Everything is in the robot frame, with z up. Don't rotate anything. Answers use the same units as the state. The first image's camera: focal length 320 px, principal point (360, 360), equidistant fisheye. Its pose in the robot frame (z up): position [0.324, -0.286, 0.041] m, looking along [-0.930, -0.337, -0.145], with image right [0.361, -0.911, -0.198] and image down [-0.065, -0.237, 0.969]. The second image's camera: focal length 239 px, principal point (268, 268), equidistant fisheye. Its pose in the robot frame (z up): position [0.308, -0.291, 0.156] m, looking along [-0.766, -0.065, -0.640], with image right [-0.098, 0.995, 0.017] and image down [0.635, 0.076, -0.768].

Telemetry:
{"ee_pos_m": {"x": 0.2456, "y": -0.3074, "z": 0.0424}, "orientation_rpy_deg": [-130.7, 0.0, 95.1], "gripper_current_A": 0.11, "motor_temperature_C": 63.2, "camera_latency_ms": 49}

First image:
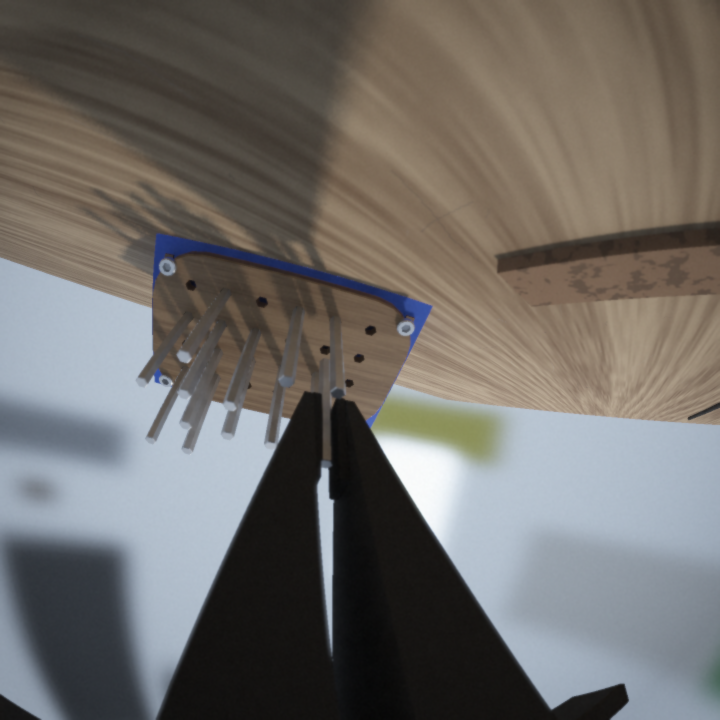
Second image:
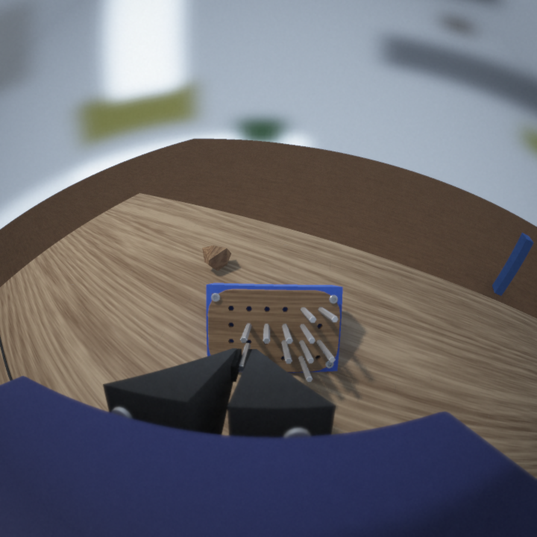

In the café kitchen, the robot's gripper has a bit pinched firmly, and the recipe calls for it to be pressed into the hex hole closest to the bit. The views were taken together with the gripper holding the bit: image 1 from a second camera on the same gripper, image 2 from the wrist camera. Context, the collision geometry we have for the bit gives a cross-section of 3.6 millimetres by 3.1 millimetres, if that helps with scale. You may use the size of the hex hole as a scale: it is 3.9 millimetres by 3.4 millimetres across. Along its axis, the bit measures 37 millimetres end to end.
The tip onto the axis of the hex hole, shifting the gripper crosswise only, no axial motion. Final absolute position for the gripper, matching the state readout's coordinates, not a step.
{"x": 0.2455, "y": -0.3074, "z": 0.0425}

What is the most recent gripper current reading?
0.11 A
